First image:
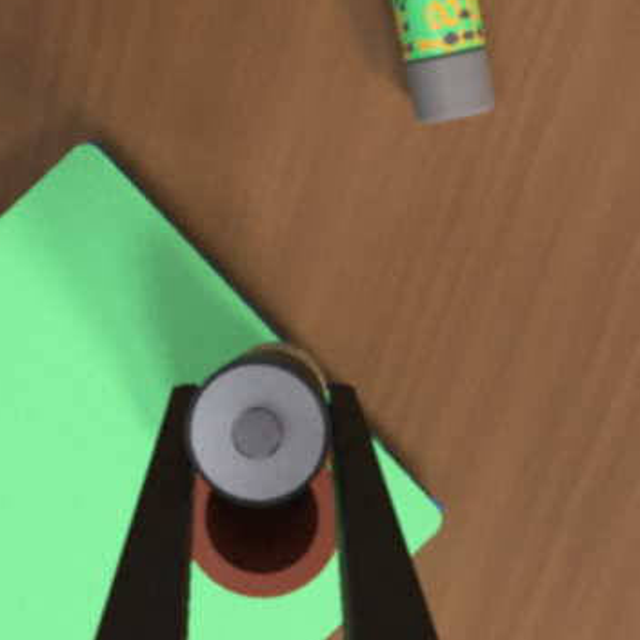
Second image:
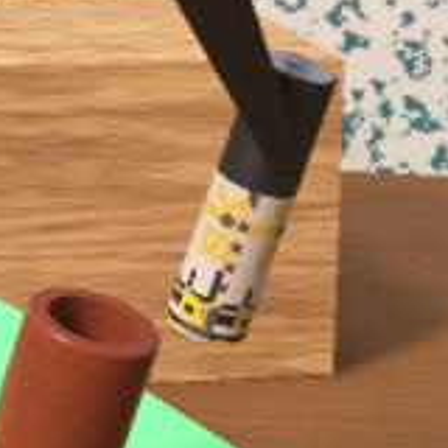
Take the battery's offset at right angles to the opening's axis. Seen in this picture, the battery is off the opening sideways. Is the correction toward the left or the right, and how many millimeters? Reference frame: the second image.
Toward the left, 18.2 mm

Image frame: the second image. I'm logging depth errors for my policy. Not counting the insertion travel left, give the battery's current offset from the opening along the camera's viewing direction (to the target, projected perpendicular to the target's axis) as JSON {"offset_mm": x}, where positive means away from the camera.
{"offset_mm": 3.3}

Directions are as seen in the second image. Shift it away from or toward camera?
Toward

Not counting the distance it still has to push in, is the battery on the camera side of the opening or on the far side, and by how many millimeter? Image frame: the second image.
On the far side, 3.3 mm.

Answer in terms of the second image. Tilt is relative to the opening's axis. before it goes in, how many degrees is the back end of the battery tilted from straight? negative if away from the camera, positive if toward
-3°

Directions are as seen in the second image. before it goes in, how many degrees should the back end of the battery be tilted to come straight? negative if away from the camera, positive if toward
+3°

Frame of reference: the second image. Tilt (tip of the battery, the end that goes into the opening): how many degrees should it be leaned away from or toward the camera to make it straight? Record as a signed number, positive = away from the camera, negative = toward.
3°
